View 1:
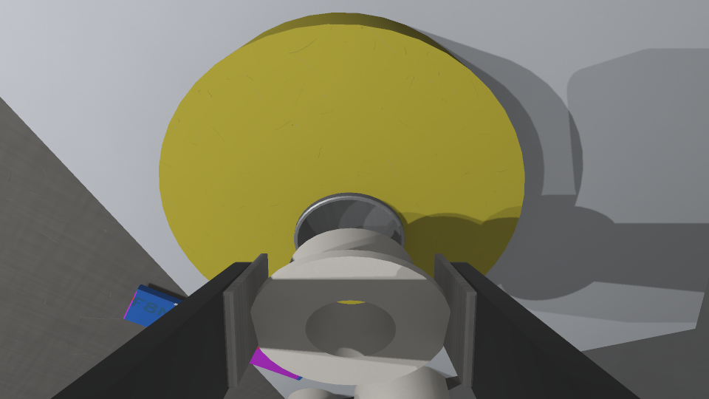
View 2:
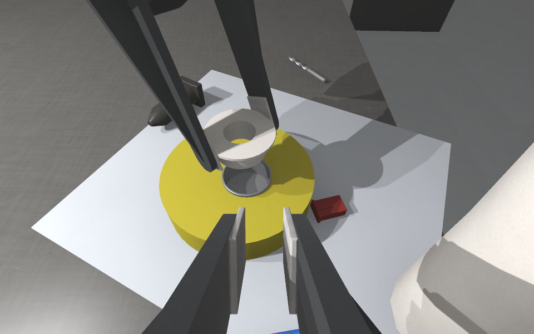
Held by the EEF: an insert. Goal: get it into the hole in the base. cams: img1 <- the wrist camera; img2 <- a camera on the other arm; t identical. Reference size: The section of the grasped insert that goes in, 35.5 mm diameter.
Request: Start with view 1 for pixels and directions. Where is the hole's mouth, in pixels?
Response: (349, 243)
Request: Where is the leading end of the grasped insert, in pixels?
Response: (351, 278)
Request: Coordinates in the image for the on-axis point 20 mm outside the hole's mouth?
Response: (348, 287)
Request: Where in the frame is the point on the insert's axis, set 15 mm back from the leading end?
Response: (350, 323)
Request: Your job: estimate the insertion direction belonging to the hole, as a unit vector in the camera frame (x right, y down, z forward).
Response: [0.00, -0.56, 0.83]
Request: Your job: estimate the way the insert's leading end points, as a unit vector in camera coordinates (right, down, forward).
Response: [0.00, -0.56, 0.83]
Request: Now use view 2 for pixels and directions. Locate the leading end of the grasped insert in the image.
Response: (241, 149)
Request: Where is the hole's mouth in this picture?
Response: (246, 174)
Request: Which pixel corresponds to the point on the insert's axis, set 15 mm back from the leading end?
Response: (239, 134)
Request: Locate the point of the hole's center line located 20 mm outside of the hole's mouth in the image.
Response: (245, 157)
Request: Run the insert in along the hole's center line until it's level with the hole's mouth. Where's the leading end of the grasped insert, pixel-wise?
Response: (242, 169)
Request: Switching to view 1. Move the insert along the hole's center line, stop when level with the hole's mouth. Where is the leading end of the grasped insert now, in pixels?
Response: (351, 229)
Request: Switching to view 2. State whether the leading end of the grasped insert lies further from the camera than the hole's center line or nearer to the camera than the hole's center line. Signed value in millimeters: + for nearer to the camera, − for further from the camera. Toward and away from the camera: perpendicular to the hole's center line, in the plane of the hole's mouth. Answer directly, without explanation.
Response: -5.3
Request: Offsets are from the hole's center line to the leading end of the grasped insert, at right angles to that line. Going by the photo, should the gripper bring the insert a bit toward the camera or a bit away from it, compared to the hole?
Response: A bit toward the camera, 5.3 mm.
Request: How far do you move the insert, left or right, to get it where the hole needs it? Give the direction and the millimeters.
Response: 3.0 mm right
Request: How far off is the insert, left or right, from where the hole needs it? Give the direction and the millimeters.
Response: 3.0 mm left
